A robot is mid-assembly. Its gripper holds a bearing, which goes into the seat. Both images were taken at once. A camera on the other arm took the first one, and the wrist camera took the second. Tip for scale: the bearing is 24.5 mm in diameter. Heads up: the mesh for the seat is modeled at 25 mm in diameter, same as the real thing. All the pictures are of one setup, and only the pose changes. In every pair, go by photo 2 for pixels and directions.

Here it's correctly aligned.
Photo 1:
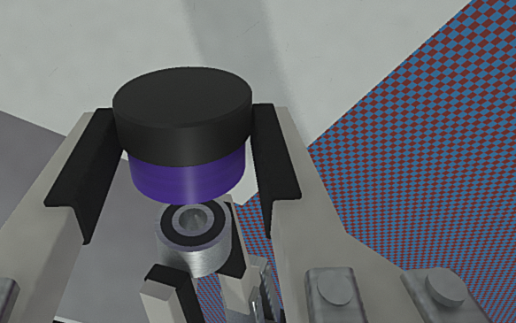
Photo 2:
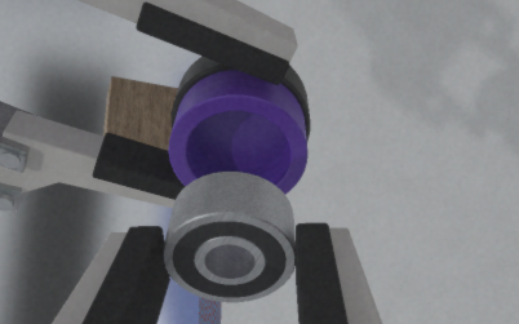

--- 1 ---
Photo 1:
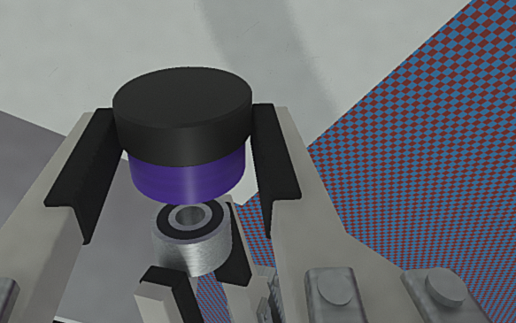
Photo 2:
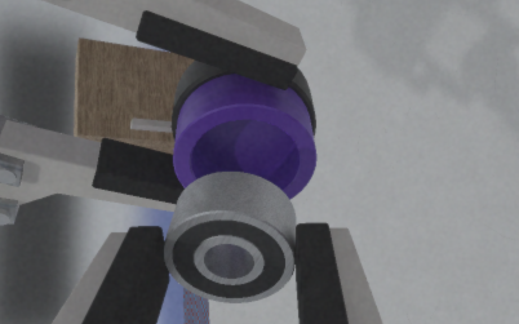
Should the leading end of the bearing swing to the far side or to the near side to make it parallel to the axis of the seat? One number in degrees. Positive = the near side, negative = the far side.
6

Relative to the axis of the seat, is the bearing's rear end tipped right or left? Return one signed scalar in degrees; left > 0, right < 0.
7

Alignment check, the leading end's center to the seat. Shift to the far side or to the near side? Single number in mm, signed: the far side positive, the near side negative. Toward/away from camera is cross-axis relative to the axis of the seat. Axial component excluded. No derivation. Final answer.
0.5

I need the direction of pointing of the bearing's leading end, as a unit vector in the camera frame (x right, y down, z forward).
[0.03, -0.62, 0.79]
